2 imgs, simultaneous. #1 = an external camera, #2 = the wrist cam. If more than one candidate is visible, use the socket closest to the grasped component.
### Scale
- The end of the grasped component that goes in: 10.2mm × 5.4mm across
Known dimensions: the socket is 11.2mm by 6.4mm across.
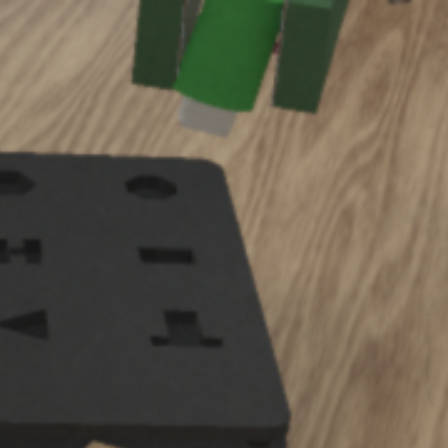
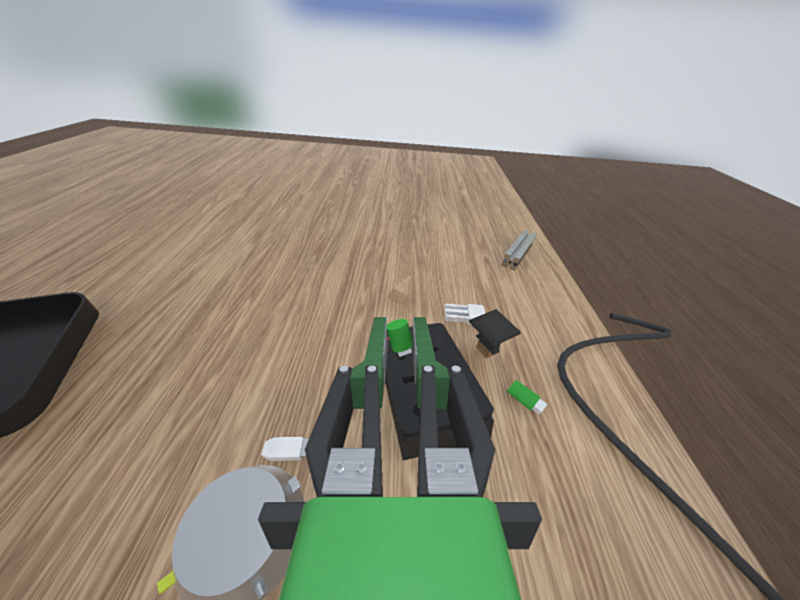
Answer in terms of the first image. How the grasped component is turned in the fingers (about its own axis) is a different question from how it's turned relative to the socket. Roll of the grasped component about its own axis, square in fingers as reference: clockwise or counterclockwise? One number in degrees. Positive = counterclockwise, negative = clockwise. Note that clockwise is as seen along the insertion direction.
15

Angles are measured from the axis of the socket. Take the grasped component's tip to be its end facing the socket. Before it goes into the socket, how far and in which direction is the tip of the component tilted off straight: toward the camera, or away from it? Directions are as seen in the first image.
5° toward the camera

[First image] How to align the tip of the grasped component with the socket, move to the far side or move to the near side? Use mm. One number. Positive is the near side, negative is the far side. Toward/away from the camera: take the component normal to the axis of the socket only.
-0.6
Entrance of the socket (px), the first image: [166, 255]
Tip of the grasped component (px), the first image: [202, 127]
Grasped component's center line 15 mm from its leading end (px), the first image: [226, 59]
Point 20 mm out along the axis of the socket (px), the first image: [175, 167]
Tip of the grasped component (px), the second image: [404, 352]
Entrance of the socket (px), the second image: [409, 379]
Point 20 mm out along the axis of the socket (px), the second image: [410, 361]
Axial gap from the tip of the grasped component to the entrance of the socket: 29.7 mm
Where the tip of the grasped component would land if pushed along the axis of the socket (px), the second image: [403, 378]
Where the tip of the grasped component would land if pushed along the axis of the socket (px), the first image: [188, 259]
